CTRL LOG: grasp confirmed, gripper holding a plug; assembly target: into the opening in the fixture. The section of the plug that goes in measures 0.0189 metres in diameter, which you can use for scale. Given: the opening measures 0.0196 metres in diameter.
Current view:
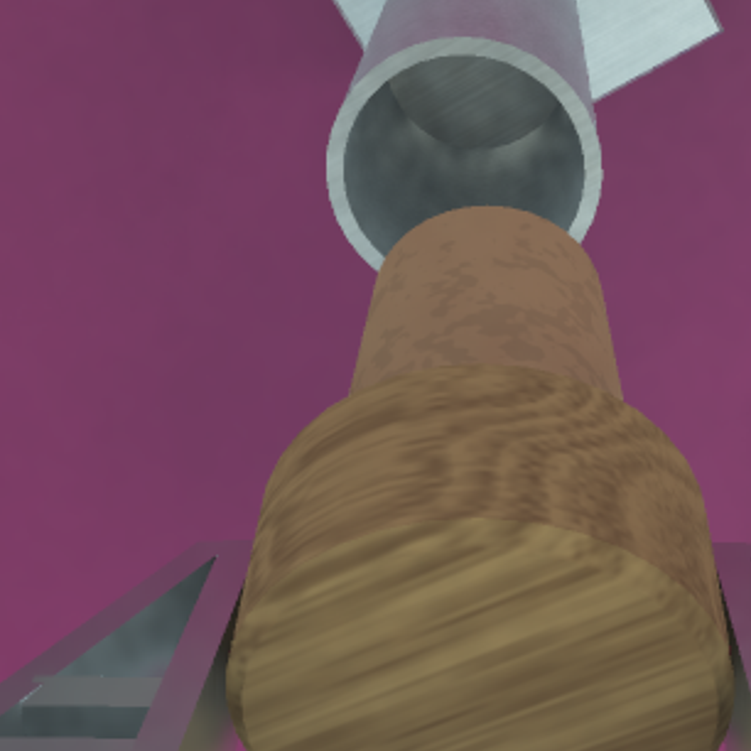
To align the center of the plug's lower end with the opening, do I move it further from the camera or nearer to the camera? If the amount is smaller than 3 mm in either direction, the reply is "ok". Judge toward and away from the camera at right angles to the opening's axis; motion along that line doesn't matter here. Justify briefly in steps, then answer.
Tip at [487, 306], opening at [463, 175]
Gap along the axis ≈ 13.0 mm
Pushed straight in, it lands at [491, 242]
Its miss has a component of 63.9 px further from the camera
Scale that way ≈ 11.57 px/mm
Offset = 63.9 / 11.57 = 5.5 mm
Final answer: Nearer
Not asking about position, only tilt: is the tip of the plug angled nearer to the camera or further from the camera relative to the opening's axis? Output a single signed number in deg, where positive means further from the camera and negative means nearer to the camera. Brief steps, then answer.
If it were straight, the plug would be seen about 24° from end-on
It's seen about 34° from end-on
Its back end leans 34 - 24 = 10° further from the camera, so its tip points nearer to the camera
Final answer: -10
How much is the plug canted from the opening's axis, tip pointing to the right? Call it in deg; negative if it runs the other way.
-1
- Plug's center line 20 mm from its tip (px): [484, 483]
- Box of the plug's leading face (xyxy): [373, 206, 602, 397]
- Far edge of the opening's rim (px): [455, 286]
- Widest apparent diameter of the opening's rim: 242 px
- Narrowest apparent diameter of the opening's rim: 230 px
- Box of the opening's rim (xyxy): [343, 55, 584, 286]
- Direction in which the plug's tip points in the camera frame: [0.02, -0.61, 0.80]
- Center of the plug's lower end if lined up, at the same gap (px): [456, 234]
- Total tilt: 9°
